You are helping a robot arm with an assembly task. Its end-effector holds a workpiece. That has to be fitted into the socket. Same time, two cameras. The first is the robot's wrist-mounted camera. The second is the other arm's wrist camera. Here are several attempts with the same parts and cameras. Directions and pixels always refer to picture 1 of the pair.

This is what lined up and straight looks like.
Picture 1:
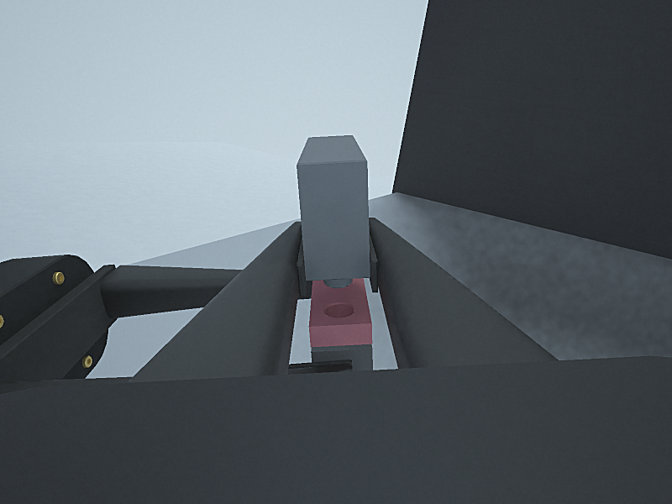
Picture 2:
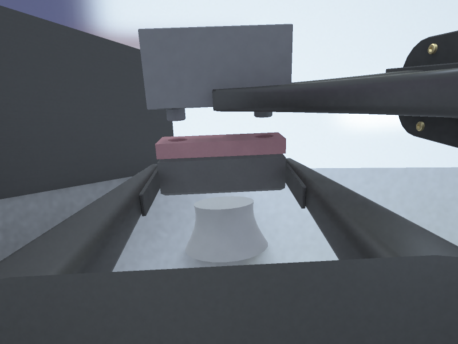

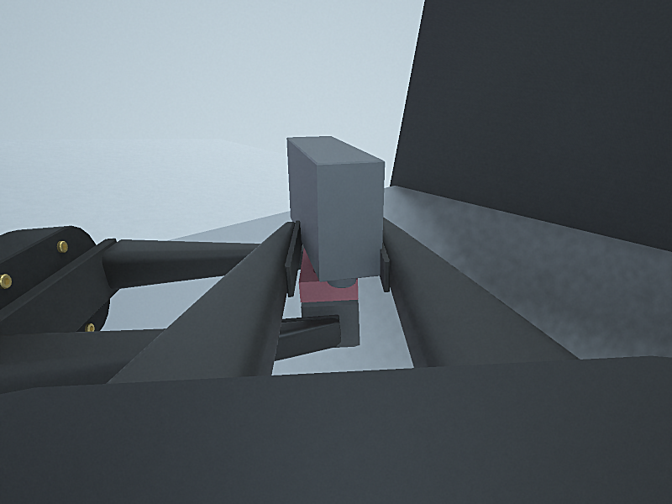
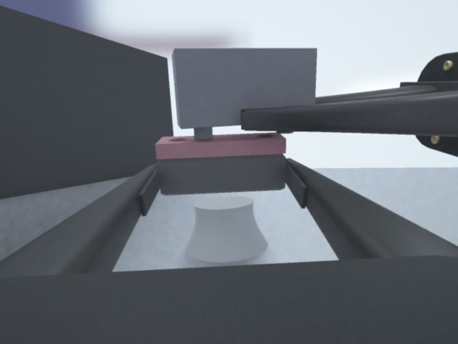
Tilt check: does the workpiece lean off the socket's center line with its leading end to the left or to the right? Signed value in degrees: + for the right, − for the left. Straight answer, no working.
-2

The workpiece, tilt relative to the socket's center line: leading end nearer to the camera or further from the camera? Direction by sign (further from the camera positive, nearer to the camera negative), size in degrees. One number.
0

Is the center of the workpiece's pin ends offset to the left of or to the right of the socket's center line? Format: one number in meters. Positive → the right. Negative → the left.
-0.0004
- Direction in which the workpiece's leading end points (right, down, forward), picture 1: [0.01, 0.93, 0.36]

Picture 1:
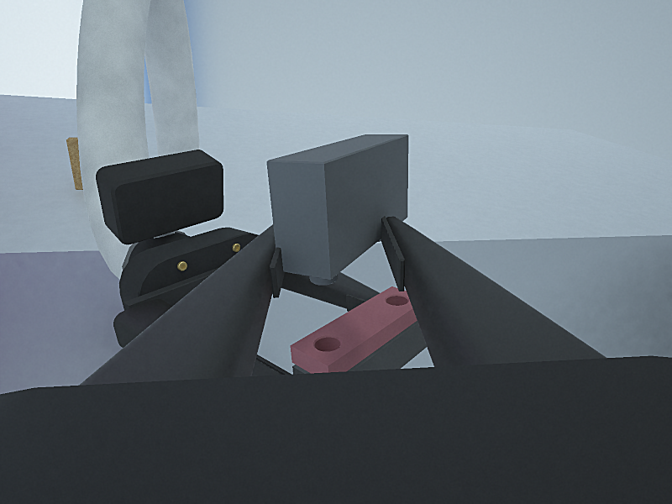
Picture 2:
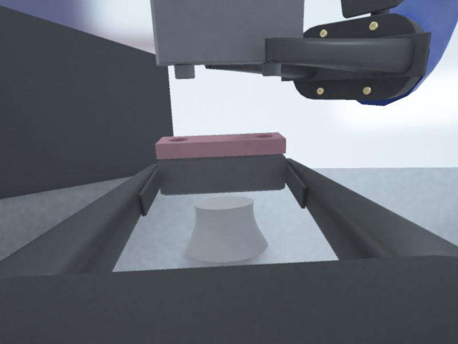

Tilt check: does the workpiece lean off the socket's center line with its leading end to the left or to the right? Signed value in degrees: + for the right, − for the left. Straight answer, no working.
0

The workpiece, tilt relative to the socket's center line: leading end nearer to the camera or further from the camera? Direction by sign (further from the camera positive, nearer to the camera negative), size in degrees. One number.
0

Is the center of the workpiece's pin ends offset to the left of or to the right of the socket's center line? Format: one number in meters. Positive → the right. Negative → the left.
-0.0036
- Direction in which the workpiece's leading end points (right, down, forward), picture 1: [0.05, 0.93, 0.36]

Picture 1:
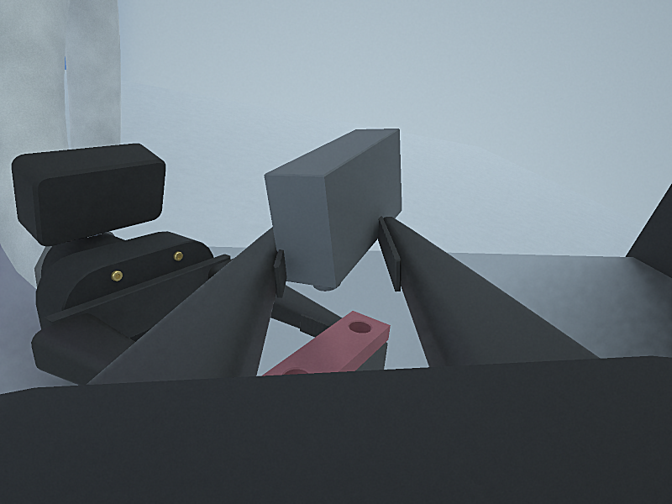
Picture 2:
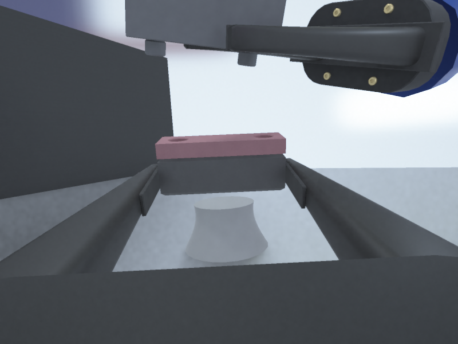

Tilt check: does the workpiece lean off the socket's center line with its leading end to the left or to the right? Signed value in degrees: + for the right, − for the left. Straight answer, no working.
+10

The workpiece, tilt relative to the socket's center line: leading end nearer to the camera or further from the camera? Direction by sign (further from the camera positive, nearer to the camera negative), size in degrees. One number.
+4

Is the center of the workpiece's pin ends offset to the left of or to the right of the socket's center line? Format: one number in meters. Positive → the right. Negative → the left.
+0.0043
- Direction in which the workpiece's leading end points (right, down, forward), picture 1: [0.09, 0.90, 0.42]

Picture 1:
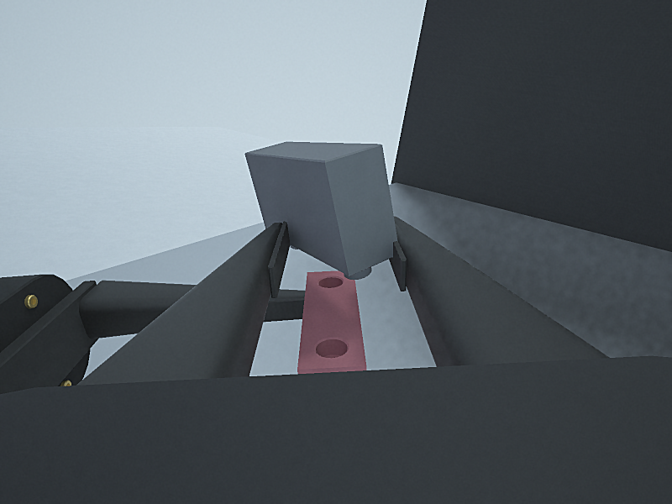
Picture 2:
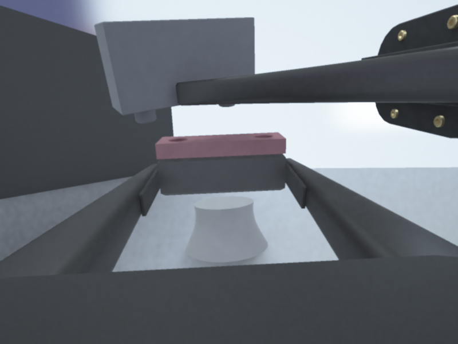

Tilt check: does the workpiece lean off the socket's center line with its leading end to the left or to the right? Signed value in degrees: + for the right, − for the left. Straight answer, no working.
+9

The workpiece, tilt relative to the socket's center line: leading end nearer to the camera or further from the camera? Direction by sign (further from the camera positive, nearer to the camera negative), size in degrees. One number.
-1

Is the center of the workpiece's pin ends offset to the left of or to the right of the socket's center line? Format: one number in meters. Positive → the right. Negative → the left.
-0.0004
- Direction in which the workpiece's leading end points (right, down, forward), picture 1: [0.20, 0.91, 0.37]

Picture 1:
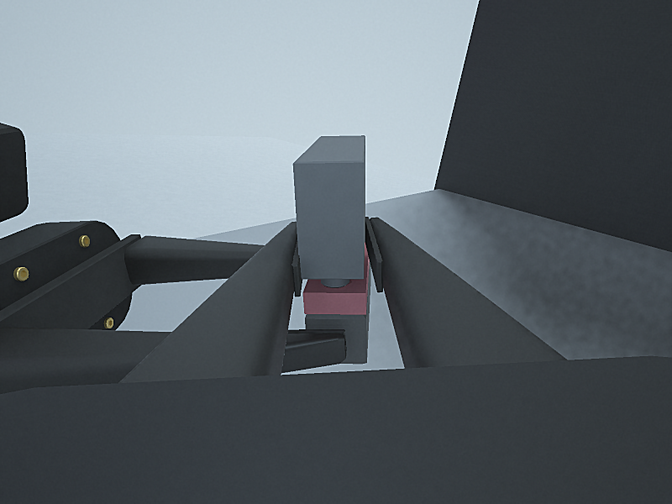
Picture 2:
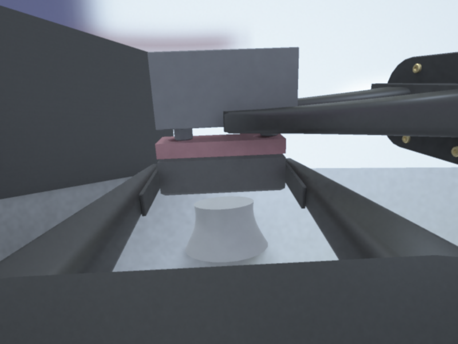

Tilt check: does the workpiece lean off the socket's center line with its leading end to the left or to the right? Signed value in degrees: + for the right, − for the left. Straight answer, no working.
-1

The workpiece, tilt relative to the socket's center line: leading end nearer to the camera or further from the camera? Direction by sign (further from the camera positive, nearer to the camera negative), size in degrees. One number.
0

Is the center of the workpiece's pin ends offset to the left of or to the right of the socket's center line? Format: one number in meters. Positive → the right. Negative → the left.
-0.0011
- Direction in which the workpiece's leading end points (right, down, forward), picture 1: [0.03, 0.93, 0.36]
